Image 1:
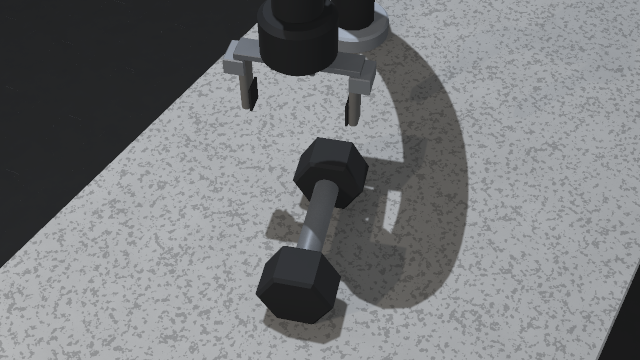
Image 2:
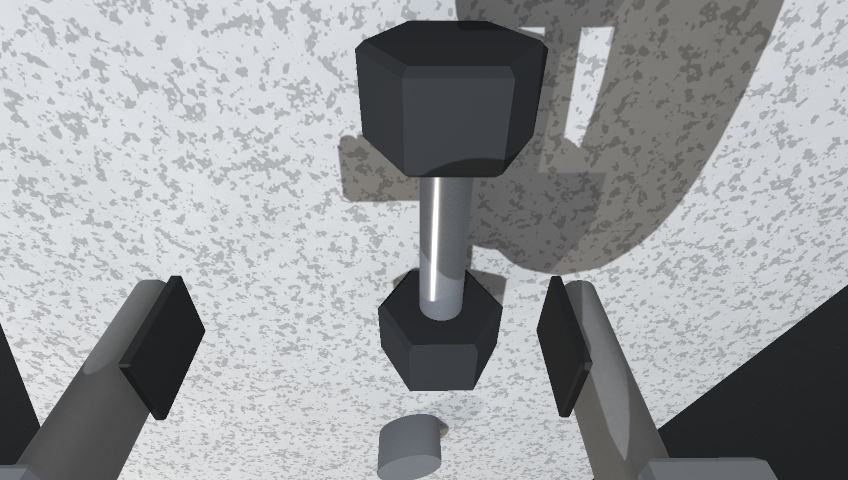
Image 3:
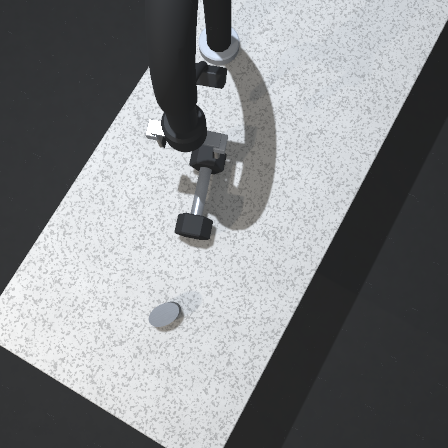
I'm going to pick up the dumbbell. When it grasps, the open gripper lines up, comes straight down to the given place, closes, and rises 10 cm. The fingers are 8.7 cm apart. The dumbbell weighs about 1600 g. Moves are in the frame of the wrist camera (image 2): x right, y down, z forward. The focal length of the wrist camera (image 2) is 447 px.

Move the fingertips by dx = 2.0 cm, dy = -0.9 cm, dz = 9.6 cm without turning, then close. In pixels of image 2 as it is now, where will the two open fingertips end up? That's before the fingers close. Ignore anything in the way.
(345, 255) and (531, 255)

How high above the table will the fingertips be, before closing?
4.6 cm

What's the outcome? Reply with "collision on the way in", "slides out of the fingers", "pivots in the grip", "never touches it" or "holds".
never touches it
